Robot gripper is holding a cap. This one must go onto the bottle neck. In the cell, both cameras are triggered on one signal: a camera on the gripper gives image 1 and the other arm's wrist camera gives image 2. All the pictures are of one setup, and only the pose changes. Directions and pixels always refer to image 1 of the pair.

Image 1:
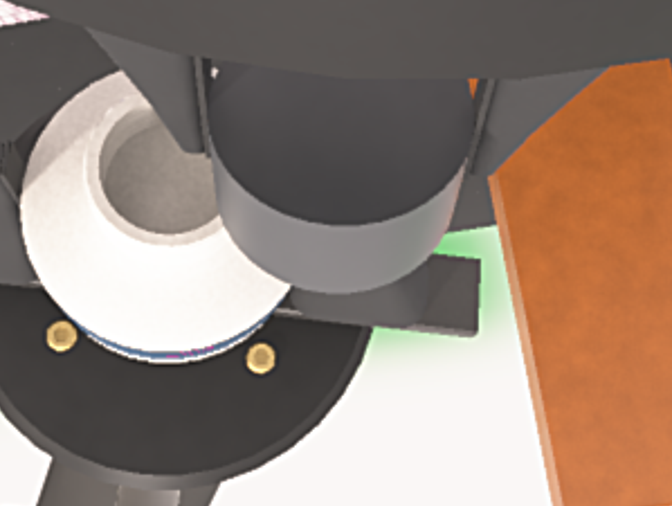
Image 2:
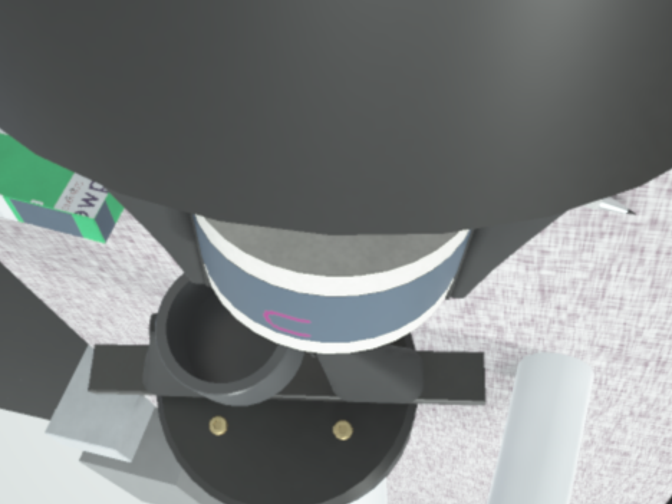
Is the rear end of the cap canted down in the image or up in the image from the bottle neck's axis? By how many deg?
Up, 17 degrees

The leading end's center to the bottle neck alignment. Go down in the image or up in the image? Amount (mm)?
Up, 4 mm

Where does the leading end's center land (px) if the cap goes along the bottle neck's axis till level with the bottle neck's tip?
x=325, y=201

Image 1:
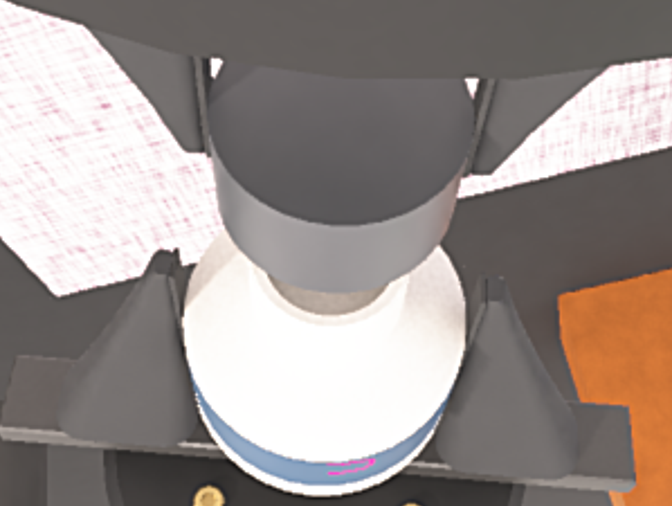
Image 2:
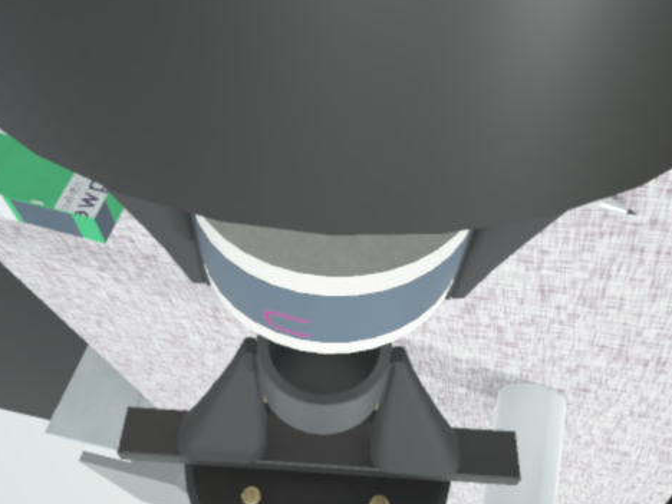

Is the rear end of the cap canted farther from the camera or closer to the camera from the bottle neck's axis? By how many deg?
0 degrees

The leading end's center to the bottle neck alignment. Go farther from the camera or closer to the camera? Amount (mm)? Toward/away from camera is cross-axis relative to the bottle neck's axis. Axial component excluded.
0 mm

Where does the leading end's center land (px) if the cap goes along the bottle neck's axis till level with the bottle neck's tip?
x=329, y=254

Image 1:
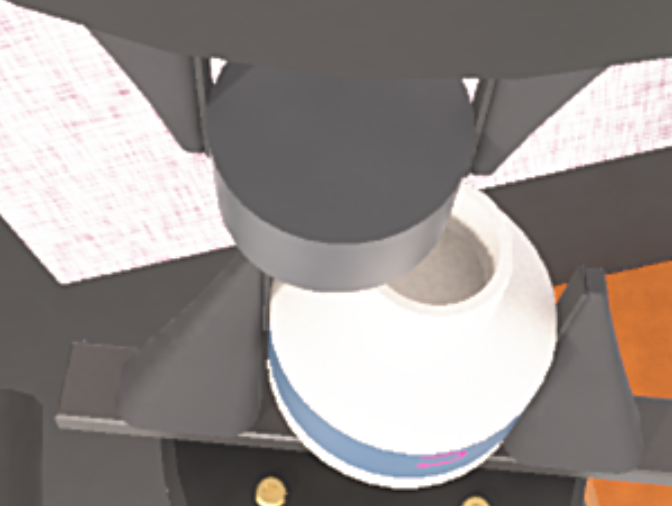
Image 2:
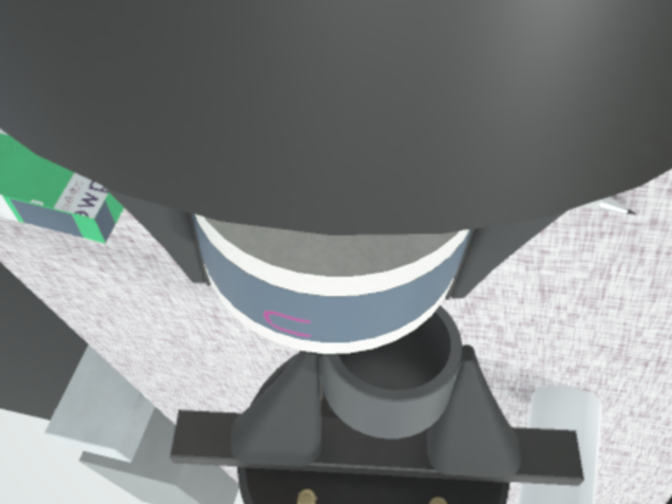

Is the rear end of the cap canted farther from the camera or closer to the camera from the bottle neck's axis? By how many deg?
Closer, 6 degrees

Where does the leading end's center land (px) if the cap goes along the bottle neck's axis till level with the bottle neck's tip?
x=327, y=235

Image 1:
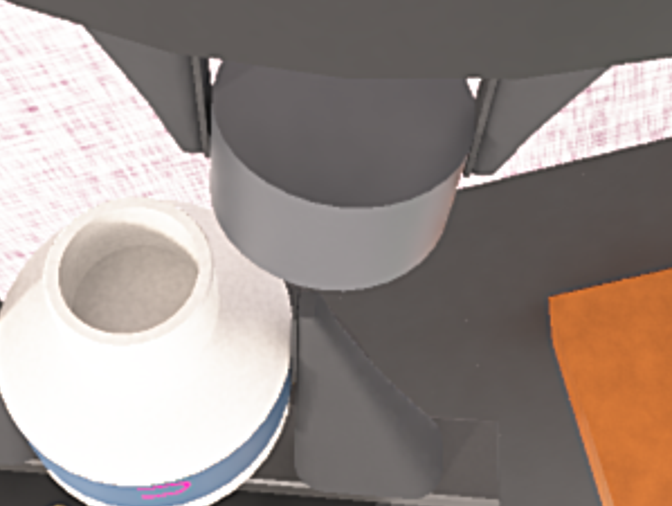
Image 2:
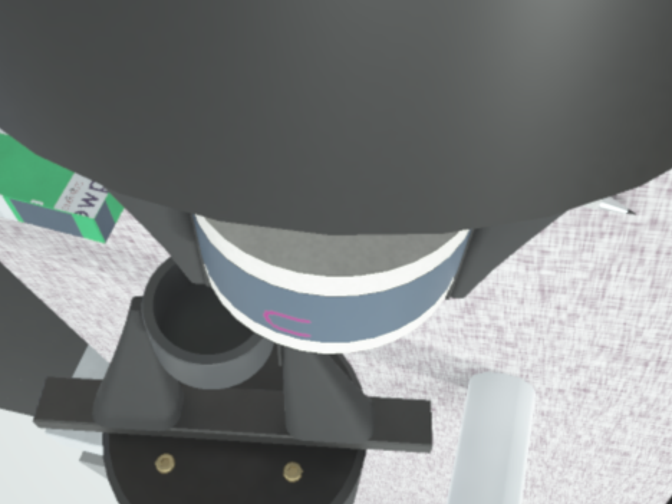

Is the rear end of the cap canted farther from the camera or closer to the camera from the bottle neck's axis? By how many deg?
Farther, 5 degrees

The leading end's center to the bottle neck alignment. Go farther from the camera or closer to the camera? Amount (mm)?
Closer, 1 mm

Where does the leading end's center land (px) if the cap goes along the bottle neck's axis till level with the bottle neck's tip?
x=325, y=243

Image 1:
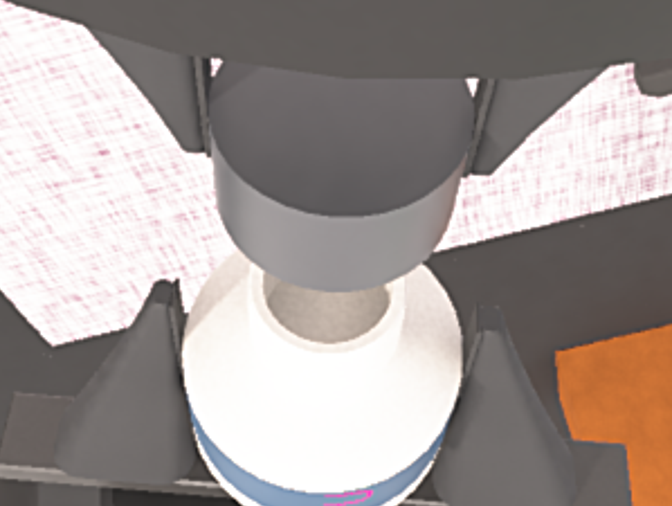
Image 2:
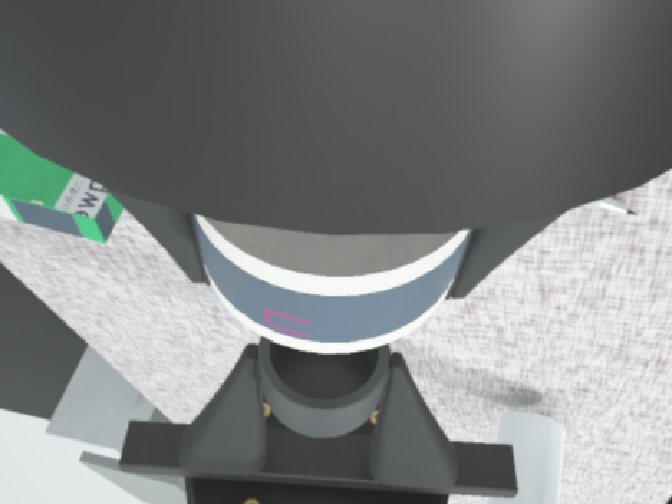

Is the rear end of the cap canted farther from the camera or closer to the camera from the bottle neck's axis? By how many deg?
0 degrees

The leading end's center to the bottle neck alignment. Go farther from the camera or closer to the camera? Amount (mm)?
Closer, 1 mm

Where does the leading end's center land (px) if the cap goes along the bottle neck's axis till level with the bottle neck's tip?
x=327, y=277

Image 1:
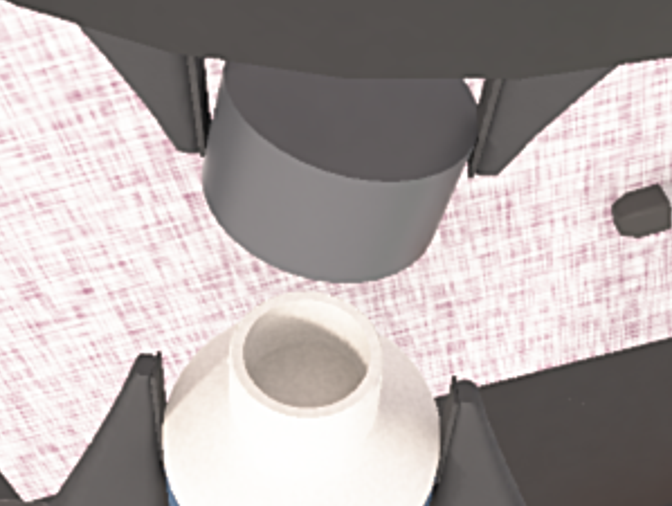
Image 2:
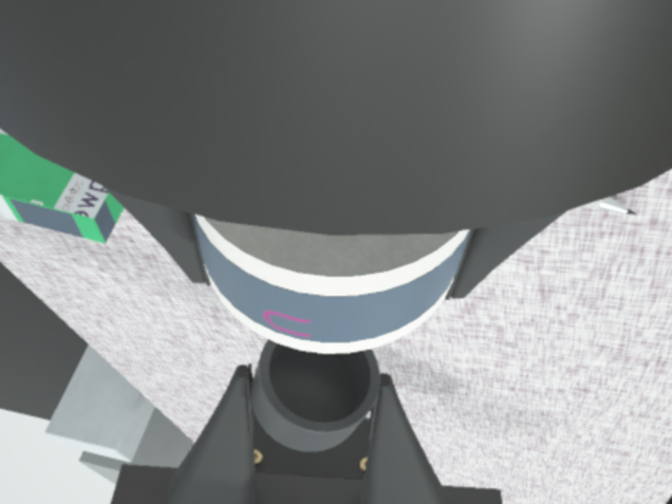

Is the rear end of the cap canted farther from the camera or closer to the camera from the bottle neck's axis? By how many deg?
Farther, 3 degrees

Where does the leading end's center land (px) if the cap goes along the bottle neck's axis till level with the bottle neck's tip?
x=310, y=352
